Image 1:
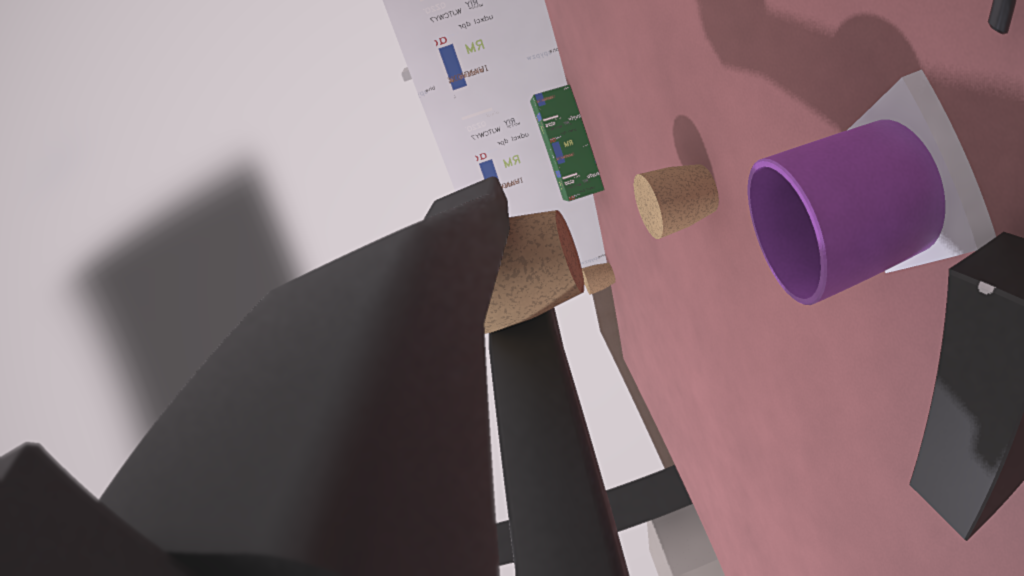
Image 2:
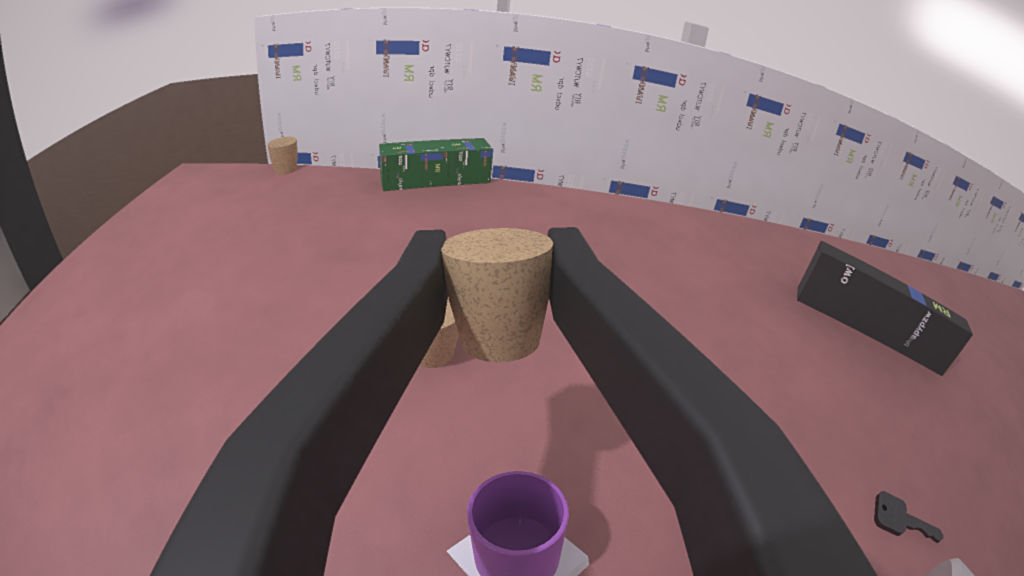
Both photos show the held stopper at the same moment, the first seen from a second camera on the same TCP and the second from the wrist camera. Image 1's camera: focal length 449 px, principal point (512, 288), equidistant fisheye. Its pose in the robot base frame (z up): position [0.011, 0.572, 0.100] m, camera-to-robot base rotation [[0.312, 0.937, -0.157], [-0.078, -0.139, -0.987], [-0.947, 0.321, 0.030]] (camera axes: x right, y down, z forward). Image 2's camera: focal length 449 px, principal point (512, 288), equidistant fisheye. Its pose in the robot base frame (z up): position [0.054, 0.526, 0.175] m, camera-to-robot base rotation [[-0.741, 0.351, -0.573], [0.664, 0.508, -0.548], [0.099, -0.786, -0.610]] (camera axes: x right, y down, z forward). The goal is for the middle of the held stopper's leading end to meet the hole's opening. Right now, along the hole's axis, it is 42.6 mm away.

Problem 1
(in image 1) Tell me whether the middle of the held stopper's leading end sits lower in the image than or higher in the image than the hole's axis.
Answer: higher

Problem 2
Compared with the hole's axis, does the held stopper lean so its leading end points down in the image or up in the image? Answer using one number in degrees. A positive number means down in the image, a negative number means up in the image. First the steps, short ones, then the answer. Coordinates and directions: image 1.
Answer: Leading end at (570, 251)
10 mm back along its center line: (534, 262)
If it were straight, that would be at (533, 264)
The difference has a component of 2.2 px up in the image
At about 3.91 px/mm, that's 2.2 / 3.91 = 0.6 mm
Its rear end leans asin(0.6 / 10) = 3° that way, so its leading end points down in the image
=> 3

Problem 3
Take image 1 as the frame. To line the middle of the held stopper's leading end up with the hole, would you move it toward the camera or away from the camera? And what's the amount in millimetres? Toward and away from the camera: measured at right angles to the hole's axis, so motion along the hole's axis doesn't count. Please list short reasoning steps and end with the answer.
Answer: Image 1: leading end at (570, 251), hole at (782, 233)
Image 2: leading end at (501, 341), hole at (517, 510)
Let g be the gap along the axis, d the offset away from image 1's camera, and s the offset downward in image 1
s ≈ -12.5 mm
In image 1 it looks 49.6 mm out along the axis: 0.91 g + 0.42 d + 0.03 s = 49.6
In image 2 it looks -5.6 mm across the axis (right is positive): -0.58 d - 0.81 s = -5.6
Solving: g = 42.4 mm, d = 27.1 mm
=> toward, 27.1 mm

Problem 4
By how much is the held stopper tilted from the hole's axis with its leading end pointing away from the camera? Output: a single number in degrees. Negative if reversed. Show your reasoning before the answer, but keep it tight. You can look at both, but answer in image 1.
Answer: Leading end at (570, 251)
10 mm back along its center line: (534, 262)
If it were straight, that would be at (533, 264)
The difference has a component of 0.6 px away from the camera
At about 0.49 px/mm, that's 0.6 / 0.49 = 1.2 mm
Its rear end leans asin(1.2 / 10) = 7° that way, so its leading end points toward the camera
=> -7
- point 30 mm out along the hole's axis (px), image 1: (648, 284)
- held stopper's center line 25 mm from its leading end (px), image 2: (497, 257)
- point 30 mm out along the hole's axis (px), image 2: (519, 451)
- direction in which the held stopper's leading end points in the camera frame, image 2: [0.03, 0.92, 0.40]
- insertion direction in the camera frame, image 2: [0.00, 0.85, 0.52]
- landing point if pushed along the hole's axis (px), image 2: (503, 437)
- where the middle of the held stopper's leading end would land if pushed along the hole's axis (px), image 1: (723, 195)

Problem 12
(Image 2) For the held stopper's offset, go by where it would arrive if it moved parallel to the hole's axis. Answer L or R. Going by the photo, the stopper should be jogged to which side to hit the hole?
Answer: R

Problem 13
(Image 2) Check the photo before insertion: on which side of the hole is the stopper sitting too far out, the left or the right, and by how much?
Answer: The left, 4.6 mm
